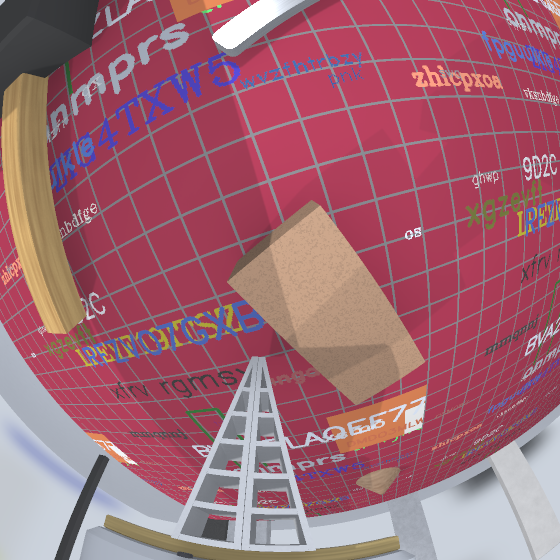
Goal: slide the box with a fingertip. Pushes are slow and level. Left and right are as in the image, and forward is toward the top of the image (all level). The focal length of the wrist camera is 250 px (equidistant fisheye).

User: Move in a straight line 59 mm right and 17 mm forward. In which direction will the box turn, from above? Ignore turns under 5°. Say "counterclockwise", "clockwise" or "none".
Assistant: counterclockwise

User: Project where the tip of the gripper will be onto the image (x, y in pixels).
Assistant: (374, 338)

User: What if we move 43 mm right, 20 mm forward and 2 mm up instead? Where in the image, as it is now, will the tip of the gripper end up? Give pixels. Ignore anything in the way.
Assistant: (347, 338)

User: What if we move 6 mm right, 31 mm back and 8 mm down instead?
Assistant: (272, 394)

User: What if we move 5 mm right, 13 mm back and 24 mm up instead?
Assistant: (268, 418)
